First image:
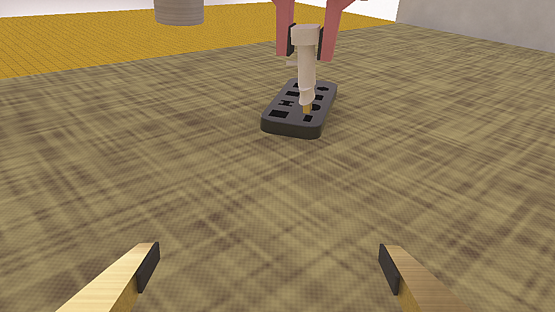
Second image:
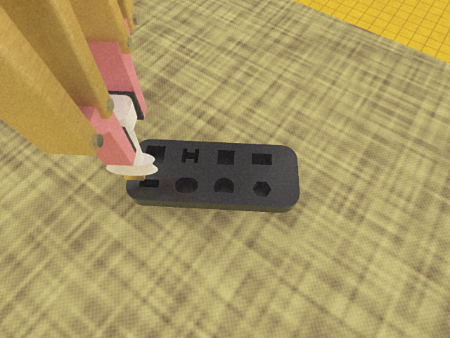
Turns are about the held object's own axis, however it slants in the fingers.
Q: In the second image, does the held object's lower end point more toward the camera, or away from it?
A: Away
